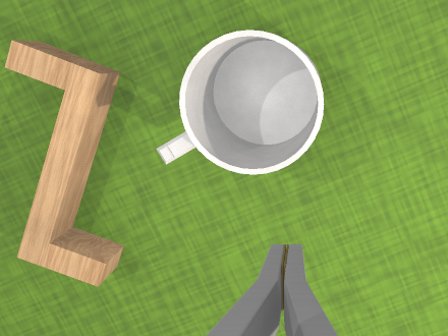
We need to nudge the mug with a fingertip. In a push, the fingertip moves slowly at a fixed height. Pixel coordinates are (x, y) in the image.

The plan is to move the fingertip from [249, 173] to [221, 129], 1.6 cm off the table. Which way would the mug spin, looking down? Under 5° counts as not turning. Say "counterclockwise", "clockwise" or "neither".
clockwise
